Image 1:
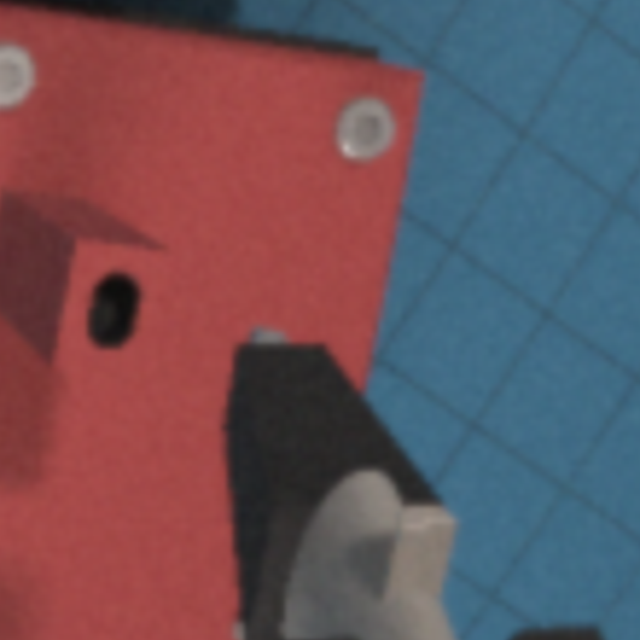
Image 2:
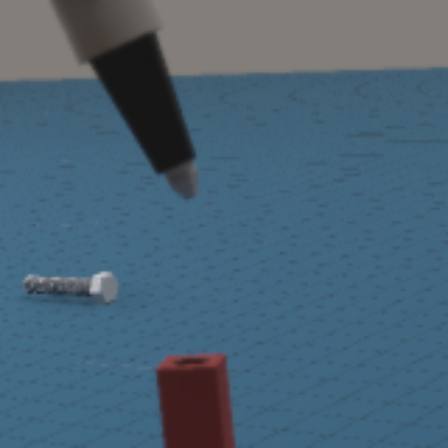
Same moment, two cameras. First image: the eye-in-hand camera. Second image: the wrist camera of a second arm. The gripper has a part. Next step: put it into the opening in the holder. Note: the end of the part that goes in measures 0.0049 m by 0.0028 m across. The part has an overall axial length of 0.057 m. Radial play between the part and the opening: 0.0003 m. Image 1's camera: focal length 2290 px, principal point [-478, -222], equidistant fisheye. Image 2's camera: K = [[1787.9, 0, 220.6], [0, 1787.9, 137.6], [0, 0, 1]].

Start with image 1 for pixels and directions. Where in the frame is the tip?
[256, 340]
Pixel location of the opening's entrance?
[114, 310]
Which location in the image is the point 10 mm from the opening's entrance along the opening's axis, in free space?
[149, 337]
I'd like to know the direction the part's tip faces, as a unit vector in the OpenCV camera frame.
[0.10, -0.29, 0.95]
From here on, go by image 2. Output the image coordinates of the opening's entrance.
[191, 361]
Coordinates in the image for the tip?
[191, 197]
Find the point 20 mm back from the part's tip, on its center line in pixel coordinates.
[137, 78]
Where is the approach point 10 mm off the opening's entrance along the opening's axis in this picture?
[184, 298]
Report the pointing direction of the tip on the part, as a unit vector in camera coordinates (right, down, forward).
[0.42, 0.91, 0.01]
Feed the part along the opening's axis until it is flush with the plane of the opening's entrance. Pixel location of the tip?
[209, 363]
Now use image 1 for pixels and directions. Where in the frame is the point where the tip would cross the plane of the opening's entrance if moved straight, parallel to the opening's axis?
[148, 269]
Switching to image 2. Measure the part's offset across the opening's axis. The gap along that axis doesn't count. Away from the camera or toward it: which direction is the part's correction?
Away from the camera.
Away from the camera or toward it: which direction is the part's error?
Toward the camera.
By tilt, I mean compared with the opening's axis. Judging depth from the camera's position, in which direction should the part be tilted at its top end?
Toward the camera's position
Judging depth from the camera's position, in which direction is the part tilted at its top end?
Away from the camera's position
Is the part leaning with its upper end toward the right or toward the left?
Its upper end is leaning toward the left.
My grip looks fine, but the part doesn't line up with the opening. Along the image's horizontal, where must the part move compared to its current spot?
To the left of it.
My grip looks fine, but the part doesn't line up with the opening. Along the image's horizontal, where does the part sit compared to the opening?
To the right of it.
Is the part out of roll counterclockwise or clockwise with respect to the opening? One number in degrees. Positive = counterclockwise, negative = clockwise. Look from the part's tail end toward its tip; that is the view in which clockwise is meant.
8
